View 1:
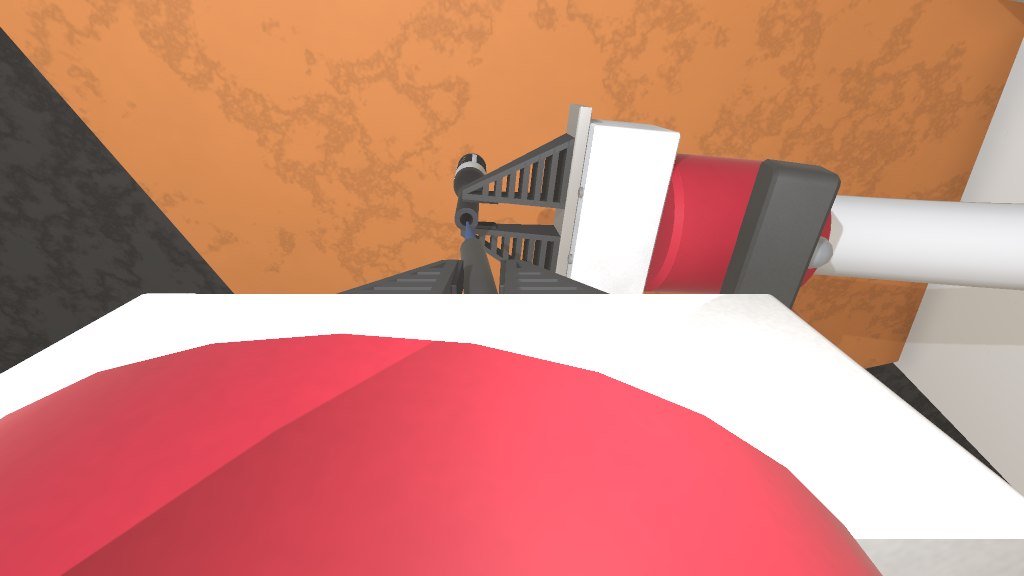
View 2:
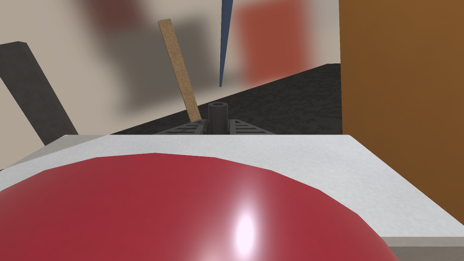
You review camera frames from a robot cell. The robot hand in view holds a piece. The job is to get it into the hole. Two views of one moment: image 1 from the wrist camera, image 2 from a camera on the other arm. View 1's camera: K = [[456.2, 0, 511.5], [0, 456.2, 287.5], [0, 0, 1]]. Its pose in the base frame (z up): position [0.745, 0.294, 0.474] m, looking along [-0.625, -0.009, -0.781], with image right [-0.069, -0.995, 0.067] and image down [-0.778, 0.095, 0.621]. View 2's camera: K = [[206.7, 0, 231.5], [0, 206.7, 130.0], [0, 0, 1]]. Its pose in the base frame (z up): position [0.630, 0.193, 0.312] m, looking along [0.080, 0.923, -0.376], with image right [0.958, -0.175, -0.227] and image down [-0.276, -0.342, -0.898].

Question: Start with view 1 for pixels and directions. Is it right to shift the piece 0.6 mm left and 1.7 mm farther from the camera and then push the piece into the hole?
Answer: No. Tilt the piece's rear end 3.2 deg left and 6.2 deg farther from the camera, pivoting on its tip. Then make that move, and push it straight in.
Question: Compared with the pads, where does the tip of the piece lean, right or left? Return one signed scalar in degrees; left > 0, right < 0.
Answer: 7.3
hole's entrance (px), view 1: (466, 219)
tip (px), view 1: (467, 222)
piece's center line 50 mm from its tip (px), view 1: (472, 250)
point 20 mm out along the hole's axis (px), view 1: (464, 232)
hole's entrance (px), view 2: (217, 104)
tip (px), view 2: (220, 86)
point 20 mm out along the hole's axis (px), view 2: (217, 68)
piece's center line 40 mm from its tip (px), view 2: (227, 4)
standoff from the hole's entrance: 10.2 mm
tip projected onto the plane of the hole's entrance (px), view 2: (220, 104)
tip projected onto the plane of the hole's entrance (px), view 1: (468, 216)
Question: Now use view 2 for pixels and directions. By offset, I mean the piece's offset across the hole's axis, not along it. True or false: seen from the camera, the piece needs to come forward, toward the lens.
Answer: False
